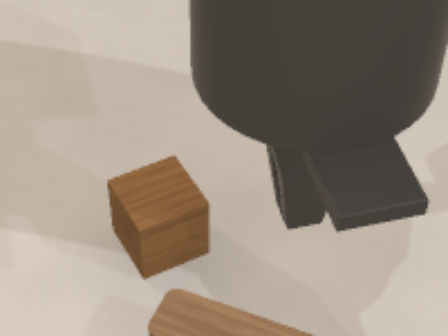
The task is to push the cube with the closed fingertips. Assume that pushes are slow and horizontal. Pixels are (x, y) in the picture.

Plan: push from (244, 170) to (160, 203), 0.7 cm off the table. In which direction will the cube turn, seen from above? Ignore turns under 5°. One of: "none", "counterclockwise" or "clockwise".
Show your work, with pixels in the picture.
In the picture, it goes mostly left.
The center of mass is at (159, 217). Projected to the push's height, it's at (160, 228).
The push's line passes above the center of mass.
Pushing left, above the center of mass, turns it counterclockwise.
Answer: counterclockwise
